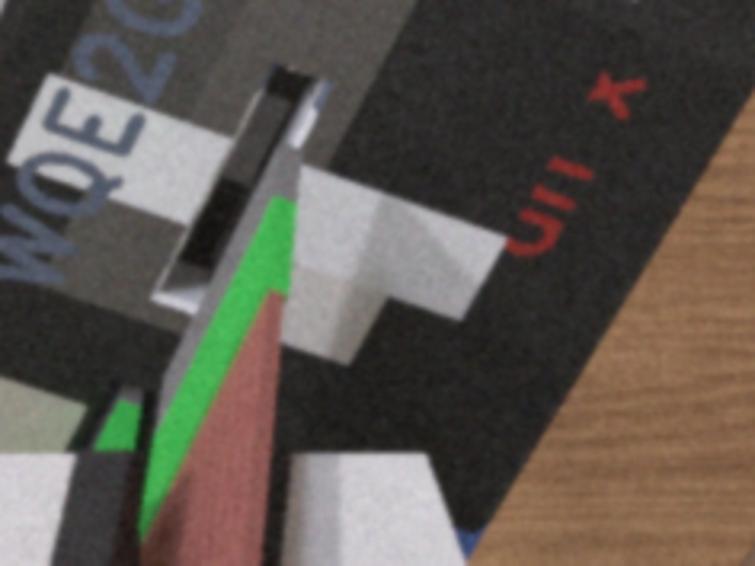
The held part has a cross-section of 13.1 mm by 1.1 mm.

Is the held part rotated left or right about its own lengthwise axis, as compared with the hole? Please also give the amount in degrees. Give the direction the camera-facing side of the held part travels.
0.0°
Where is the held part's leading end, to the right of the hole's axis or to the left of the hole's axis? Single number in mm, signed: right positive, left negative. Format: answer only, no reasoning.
+0.1
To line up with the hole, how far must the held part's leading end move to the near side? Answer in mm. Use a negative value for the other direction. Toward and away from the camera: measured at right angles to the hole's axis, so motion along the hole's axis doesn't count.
-0.2
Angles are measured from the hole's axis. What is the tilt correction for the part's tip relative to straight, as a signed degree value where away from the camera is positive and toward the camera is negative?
-6.5°
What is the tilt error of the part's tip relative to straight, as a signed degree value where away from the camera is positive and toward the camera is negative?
+6.5°
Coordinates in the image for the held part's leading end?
[232, 263]
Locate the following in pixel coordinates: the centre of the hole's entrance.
[240, 193]
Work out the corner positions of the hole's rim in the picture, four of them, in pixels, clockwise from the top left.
[276, 67], [325, 85], [205, 312], [157, 296]
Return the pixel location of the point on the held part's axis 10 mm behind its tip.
[212, 421]
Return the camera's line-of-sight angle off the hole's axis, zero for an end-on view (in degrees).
40.9
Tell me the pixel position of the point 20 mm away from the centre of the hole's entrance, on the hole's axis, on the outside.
[195, 558]
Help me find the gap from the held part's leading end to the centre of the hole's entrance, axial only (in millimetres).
4.8
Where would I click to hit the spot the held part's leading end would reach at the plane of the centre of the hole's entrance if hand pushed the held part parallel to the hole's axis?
[241, 189]
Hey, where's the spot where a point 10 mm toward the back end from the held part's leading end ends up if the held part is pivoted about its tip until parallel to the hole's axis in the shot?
[210, 444]
